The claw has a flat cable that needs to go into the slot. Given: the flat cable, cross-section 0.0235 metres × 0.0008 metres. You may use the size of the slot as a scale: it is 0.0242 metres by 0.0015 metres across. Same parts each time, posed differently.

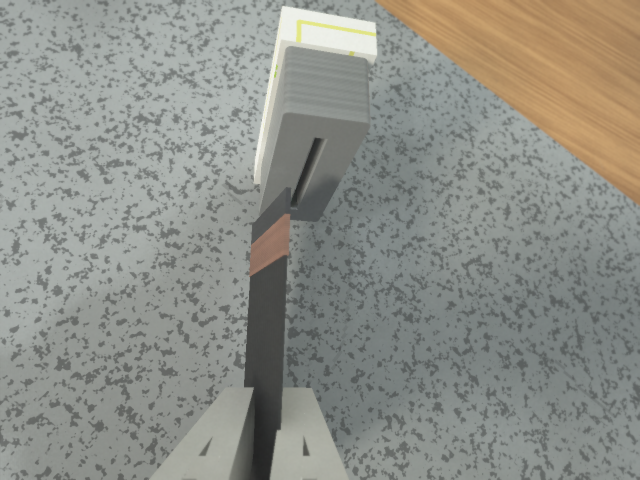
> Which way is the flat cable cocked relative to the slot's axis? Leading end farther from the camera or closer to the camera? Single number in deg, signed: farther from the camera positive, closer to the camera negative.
-8
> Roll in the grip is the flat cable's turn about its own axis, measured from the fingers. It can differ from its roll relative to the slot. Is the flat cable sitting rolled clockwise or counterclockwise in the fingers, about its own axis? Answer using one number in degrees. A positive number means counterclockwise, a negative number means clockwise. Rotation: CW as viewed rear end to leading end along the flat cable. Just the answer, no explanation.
-19
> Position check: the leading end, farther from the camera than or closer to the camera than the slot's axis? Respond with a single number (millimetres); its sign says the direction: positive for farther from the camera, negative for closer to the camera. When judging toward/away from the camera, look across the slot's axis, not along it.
3
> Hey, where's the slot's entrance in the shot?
(304, 179)

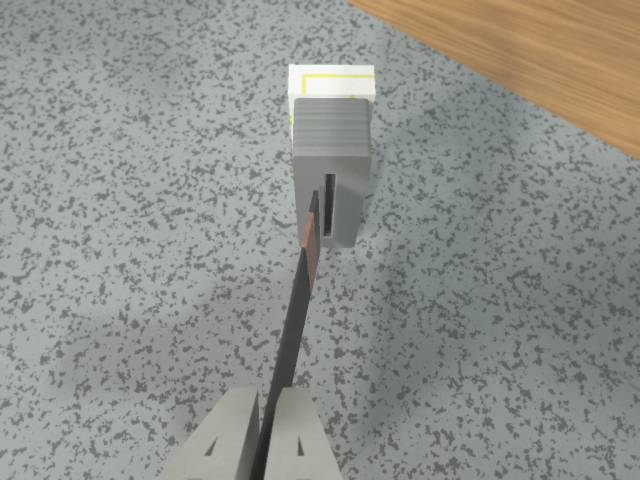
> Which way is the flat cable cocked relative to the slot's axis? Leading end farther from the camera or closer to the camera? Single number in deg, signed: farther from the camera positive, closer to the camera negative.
0
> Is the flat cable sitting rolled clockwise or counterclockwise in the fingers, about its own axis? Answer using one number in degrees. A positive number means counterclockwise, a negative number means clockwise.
2
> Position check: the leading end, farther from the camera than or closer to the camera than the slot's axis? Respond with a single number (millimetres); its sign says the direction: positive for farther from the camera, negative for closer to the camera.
0
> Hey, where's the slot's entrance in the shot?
(329, 210)

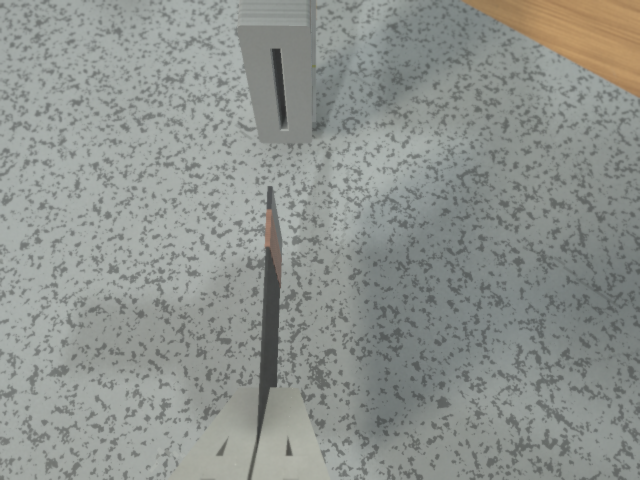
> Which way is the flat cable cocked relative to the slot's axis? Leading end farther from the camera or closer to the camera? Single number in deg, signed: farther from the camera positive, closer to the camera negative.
0
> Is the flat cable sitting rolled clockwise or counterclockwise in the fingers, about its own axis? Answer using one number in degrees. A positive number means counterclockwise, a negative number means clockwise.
0
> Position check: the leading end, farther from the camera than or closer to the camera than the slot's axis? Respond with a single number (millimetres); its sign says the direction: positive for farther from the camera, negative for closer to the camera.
0
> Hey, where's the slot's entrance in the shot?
(280, 94)

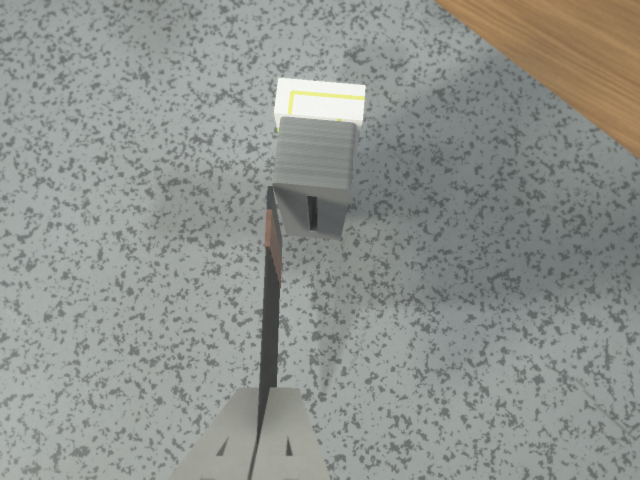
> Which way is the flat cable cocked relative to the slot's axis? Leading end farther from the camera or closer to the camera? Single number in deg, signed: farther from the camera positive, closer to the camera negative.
9
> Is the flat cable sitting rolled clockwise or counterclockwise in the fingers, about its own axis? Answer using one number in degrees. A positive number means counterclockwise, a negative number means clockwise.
0
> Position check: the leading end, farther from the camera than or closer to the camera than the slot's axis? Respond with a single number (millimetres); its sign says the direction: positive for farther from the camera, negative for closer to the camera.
-4
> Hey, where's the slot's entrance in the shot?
(312, 216)

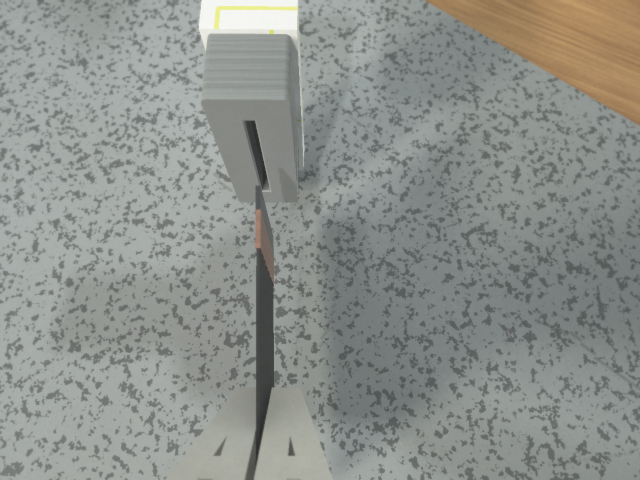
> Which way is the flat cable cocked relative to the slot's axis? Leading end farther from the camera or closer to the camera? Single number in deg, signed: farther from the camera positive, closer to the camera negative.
1
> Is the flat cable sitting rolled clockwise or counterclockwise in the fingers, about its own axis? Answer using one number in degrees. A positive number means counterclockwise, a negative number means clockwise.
0
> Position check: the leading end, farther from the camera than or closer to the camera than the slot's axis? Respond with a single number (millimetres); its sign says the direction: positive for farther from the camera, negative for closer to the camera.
5
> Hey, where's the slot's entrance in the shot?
(259, 161)

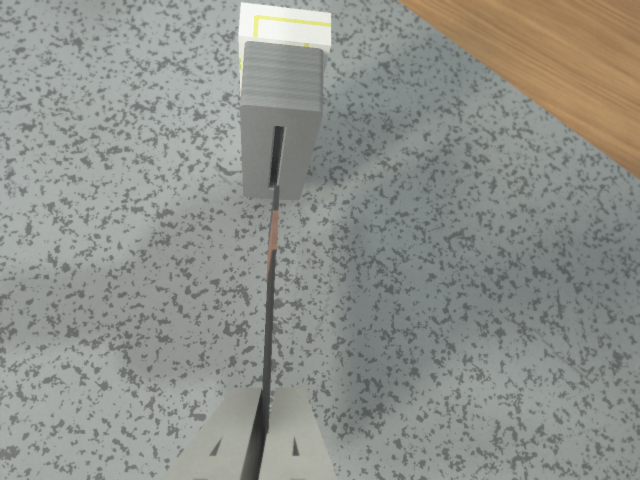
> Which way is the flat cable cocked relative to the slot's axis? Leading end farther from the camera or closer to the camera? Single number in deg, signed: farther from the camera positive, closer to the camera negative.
0
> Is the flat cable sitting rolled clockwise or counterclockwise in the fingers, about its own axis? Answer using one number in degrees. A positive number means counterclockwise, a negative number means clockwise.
-8
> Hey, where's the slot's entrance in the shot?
(275, 162)

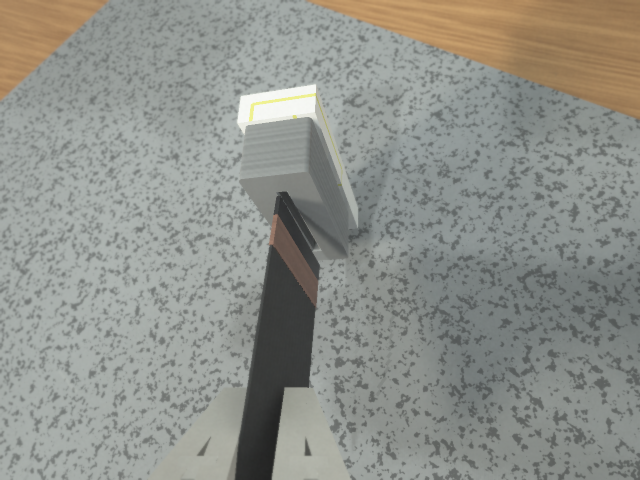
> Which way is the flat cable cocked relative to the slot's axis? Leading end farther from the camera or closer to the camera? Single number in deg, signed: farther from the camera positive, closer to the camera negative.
8
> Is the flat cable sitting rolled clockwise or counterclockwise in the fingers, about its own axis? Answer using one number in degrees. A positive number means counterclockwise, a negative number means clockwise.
17
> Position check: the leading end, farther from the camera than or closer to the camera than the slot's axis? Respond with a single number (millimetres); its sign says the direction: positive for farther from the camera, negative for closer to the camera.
0
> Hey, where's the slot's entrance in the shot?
(301, 225)

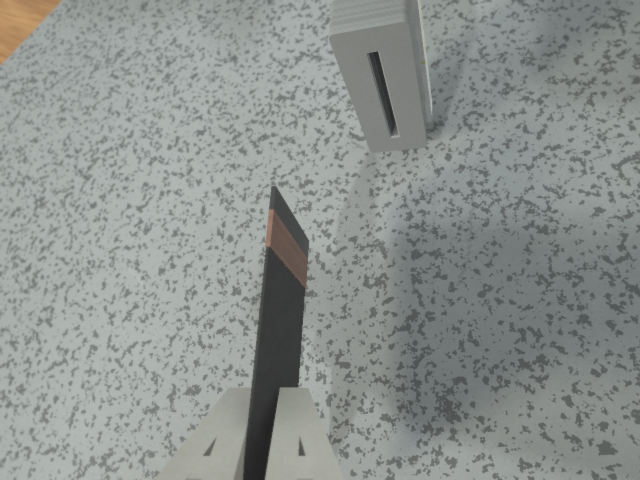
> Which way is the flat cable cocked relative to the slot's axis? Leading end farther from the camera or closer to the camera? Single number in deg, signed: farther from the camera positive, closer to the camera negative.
1
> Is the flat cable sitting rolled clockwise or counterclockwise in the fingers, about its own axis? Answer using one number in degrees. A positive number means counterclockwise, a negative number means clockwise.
12
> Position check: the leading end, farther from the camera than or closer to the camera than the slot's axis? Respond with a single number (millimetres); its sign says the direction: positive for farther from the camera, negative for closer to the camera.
5
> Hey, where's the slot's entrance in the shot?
(385, 100)
